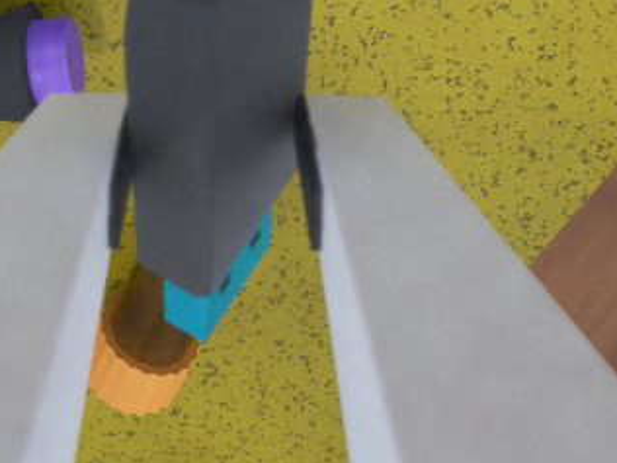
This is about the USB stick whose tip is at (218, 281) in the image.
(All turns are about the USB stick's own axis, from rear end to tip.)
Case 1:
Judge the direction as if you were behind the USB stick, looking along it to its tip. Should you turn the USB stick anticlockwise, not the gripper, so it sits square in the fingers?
Yes
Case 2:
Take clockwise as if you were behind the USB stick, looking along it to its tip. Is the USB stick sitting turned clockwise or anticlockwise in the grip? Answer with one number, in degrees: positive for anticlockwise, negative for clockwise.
-32
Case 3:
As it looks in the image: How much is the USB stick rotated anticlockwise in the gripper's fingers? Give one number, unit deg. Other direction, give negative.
-32
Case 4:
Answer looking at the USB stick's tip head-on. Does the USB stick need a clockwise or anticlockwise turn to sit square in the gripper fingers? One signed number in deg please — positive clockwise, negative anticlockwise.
32
